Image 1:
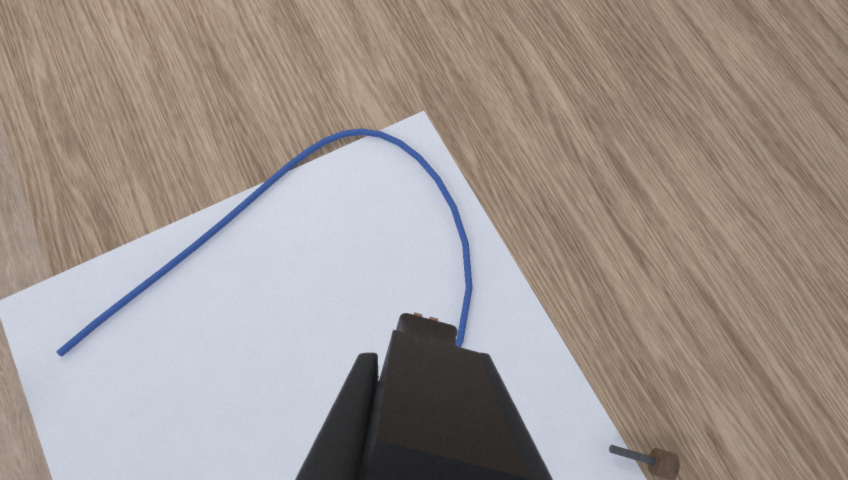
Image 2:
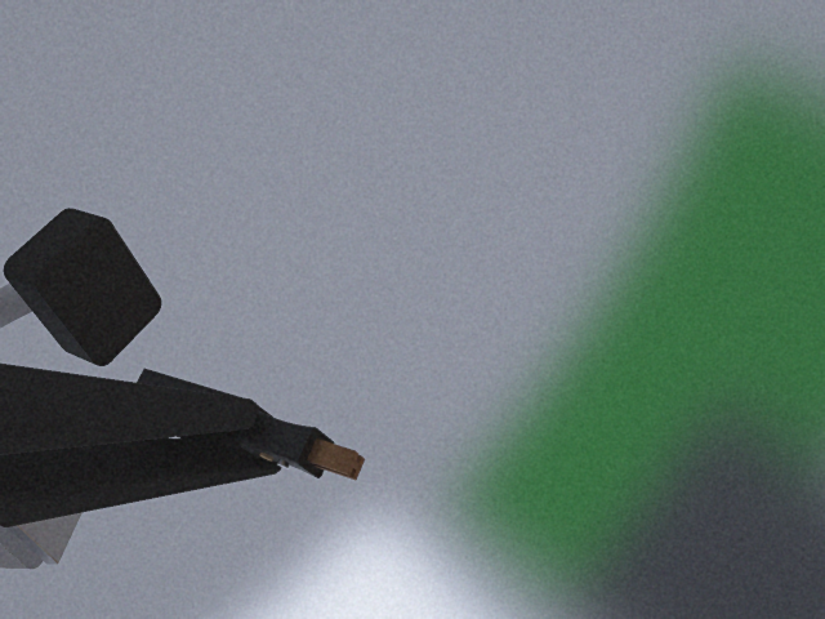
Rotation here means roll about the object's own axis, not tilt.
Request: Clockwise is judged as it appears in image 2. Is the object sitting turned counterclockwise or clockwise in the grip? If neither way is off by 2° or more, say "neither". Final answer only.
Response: counterclockwise
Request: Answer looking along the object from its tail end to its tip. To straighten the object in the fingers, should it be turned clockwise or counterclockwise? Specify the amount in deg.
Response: 15° counterclockwise
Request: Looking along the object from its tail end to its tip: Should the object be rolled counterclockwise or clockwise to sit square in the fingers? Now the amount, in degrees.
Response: 15° counterclockwise
